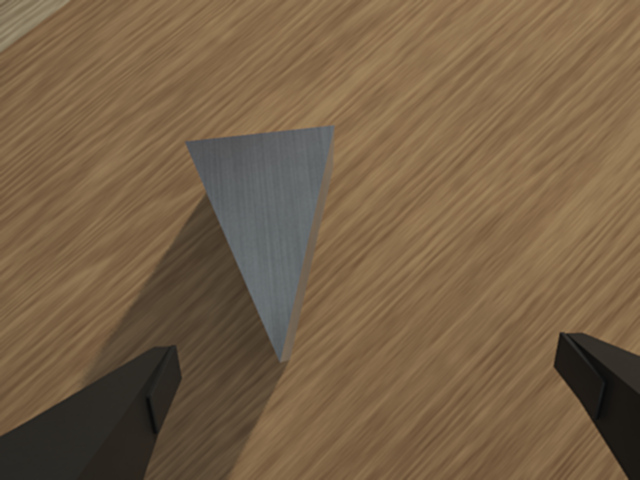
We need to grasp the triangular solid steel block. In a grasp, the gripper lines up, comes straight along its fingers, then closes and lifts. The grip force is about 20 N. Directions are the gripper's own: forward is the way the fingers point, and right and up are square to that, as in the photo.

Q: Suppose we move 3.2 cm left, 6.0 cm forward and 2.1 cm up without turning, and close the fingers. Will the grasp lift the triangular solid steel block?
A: Yes

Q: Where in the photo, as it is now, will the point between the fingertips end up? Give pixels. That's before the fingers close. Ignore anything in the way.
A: (259, 207)

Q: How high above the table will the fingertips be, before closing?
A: 3.5 cm
